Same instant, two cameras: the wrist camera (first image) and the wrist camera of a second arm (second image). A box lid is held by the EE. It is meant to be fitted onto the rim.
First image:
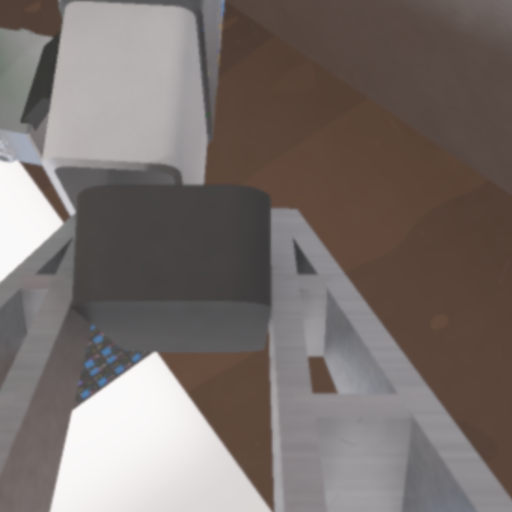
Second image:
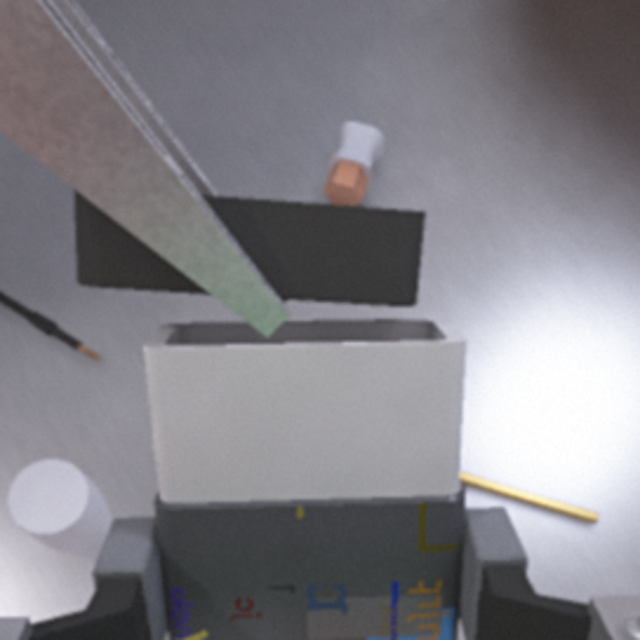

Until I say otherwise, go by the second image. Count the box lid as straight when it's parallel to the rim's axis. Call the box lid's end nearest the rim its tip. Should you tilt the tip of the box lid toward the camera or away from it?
away
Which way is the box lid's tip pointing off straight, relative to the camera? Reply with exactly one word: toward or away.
toward
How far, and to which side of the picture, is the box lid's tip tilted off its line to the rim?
5° to the left
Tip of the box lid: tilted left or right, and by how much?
Left by 5°
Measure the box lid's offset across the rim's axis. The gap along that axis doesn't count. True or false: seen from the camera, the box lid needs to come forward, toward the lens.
True
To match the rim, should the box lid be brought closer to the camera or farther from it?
Closer
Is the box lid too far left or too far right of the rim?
left
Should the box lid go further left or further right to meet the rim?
right
